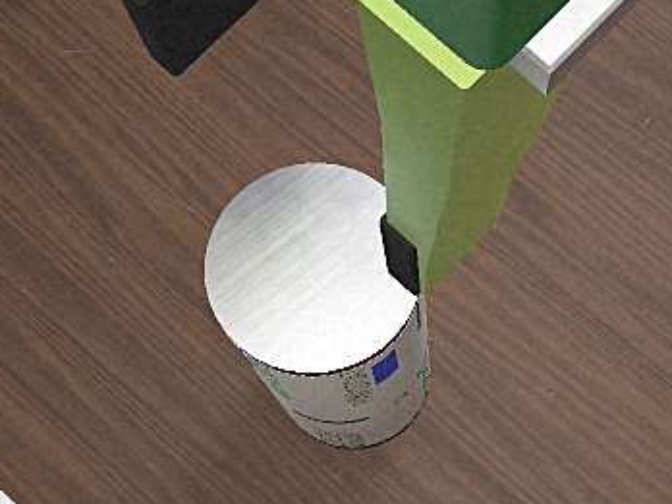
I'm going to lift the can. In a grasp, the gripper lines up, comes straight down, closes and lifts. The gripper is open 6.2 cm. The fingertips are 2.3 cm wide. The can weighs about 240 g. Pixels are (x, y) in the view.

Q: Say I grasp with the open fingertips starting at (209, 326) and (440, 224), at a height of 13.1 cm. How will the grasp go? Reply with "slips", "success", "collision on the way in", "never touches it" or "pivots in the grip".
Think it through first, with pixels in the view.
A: Way in: clear.
The fingers overlap it by 0.3 cm from their tips.
Width at the pads: 5.2 cm
Once gripped, the pads press on it head-on.
Weight: about 240 g
Center of mass: (337, 329), 0.2 cm horizontally from the middle of where it's gripped
The pads can hold that.
Answer: success
